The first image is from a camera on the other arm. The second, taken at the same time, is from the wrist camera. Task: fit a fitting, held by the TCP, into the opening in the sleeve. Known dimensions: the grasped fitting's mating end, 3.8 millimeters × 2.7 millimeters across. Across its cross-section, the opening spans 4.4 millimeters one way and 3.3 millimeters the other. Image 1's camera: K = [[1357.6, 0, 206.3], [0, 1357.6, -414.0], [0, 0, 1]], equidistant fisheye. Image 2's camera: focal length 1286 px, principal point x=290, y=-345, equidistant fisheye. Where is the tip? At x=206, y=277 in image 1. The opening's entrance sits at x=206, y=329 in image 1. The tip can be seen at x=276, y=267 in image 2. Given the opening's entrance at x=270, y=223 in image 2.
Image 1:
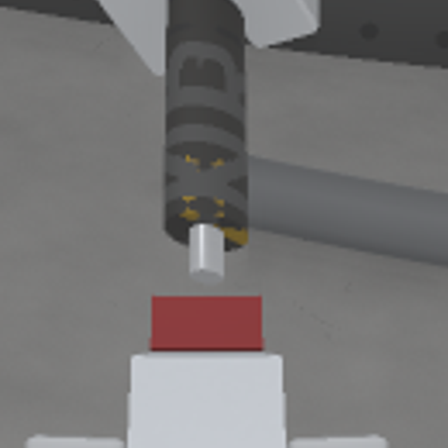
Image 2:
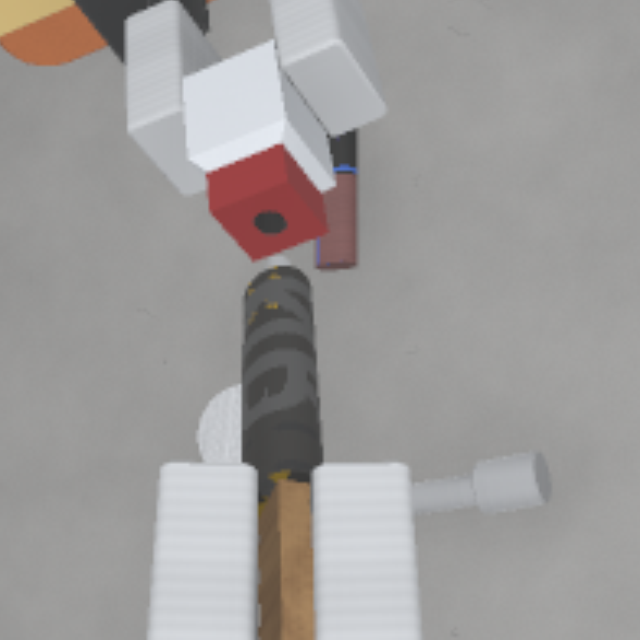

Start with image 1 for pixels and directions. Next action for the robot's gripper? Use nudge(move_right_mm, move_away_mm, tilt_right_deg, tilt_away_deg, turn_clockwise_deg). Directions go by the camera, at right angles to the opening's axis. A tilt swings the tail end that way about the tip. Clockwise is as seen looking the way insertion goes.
nudge(0.0, -0.1, 0, 11, -43)
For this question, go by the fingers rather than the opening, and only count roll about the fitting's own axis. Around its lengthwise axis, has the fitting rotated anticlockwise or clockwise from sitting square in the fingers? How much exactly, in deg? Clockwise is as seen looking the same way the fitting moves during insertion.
Can't tell exactly from this view: probably between 23° clockwise and 11° anticlockwise. A closer look or another angle would help.
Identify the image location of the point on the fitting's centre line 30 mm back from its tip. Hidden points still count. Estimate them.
x=205, y=39
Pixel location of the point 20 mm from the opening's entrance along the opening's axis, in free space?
x=206, y=179
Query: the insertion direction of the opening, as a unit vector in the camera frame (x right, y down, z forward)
[0.00, 0.39, -0.92]
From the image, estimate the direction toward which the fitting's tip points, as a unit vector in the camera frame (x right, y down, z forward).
[0.00, 0.56, -0.83]
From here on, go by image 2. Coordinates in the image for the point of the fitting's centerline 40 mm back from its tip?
x=284, y=551
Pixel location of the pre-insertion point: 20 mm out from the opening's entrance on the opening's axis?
x=289, y=362
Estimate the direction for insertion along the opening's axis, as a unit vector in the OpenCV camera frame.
[-0.11, -0.42, 0.90]
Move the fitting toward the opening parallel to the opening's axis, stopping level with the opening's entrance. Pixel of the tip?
x=270, y=223
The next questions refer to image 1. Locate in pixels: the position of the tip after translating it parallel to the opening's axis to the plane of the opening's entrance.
x=206, y=330
